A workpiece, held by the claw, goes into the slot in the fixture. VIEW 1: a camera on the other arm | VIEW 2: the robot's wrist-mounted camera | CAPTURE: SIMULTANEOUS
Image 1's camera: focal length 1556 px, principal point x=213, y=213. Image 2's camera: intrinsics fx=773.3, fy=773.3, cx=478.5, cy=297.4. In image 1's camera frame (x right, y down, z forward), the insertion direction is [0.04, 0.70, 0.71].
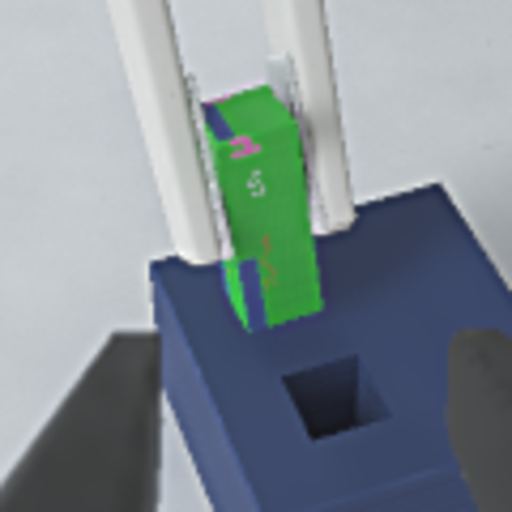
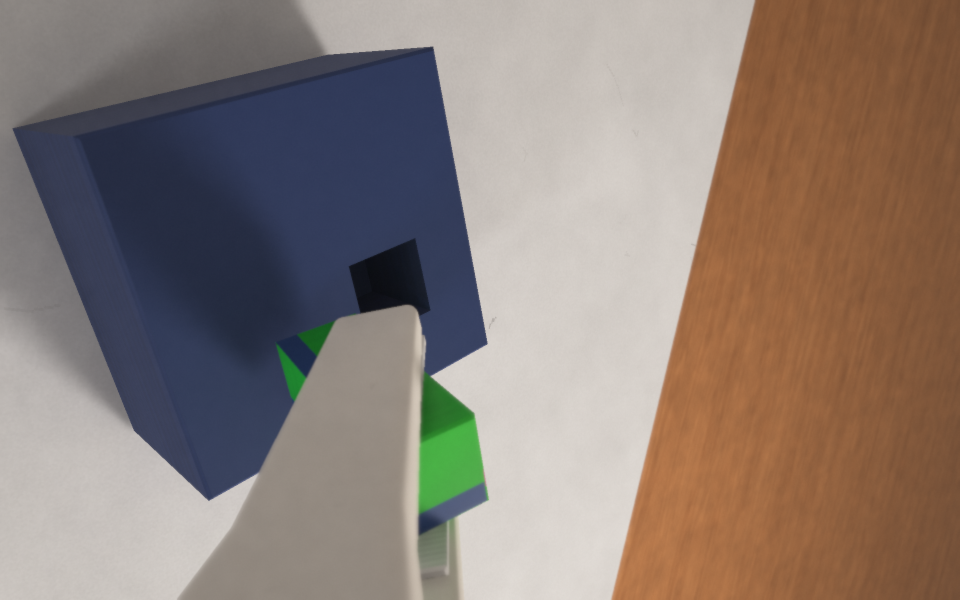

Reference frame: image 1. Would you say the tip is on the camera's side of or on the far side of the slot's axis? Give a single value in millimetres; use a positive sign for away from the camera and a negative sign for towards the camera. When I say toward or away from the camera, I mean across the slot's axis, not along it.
19.3
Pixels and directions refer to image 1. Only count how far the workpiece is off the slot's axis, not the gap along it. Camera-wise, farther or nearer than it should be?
Farther
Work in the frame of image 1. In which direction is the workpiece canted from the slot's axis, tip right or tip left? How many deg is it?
Right, 7 degrees
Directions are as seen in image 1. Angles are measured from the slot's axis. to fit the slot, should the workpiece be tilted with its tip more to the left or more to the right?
left
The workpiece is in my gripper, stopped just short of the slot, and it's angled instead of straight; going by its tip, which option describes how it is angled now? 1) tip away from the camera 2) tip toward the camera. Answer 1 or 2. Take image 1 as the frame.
2
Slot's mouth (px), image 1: x=335, y=396
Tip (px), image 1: x=273, y=301
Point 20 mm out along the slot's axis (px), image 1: x=338, y=333
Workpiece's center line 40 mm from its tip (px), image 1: x=247, y=142
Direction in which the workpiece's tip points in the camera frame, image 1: [0.14, 0.80, 0.58]
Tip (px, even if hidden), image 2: x=324, y=363
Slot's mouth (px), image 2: x=391, y=289
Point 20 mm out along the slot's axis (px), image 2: x=450, y=307
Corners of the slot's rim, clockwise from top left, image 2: x=348, y=266, x=415, y=238, x=430, y=310, x=367, y=341
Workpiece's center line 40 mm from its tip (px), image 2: x=415, y=459
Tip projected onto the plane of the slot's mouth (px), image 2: x=306, y=354
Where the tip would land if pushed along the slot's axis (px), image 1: x=273, y=323
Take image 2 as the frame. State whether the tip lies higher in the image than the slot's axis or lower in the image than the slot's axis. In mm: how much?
Lower, 18.9 mm
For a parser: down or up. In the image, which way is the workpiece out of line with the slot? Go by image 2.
down
